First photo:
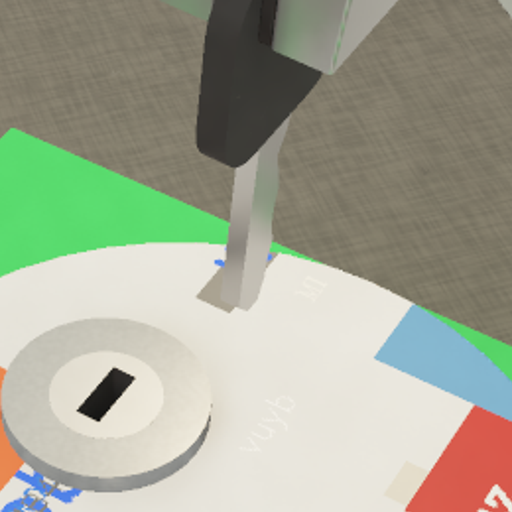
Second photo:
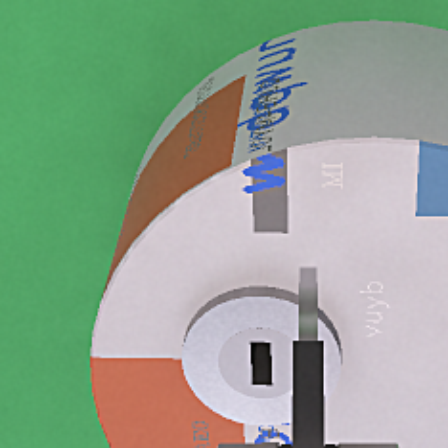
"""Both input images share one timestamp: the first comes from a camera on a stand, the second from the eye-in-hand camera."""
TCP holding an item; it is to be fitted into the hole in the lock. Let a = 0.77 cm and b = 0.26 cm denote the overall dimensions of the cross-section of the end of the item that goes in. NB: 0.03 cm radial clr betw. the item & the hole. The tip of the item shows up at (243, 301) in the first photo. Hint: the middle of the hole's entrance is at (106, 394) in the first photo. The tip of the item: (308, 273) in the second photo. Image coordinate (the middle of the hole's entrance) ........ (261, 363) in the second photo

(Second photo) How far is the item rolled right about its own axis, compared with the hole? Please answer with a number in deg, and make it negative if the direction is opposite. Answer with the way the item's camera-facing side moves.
1
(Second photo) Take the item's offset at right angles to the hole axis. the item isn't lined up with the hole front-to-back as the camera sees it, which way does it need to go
back, away from the camera
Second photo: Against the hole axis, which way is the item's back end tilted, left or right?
Right
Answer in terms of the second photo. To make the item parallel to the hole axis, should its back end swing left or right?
Left
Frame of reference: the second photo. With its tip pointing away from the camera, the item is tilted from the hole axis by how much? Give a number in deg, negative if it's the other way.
0
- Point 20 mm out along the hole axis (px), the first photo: (108, 276)
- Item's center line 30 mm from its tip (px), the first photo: (267, 118)
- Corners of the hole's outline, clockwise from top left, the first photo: (113, 367), (136, 377), (98, 422), (75, 411)
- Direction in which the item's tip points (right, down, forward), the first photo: [-0.04, 0.66, 0.75]
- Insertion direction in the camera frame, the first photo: [-0.01, 0.68, 0.73]
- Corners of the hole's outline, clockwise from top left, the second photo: (250, 341), (270, 342), (272, 385), (252, 384)
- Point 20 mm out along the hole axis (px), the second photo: (252, 445)
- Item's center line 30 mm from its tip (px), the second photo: (308, 402)
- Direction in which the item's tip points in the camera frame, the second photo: [0.00, -0.67, 0.74]
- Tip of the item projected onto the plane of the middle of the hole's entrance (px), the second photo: (309, 260)
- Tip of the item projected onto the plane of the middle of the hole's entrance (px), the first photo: (241, 322)
